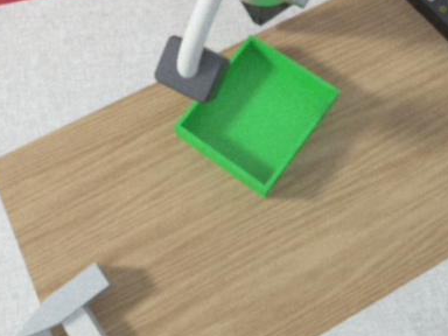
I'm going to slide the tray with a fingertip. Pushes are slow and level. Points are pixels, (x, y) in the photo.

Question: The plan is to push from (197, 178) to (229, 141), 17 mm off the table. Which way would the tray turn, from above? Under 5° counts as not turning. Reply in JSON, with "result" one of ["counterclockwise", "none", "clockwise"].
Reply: {"result": "none"}
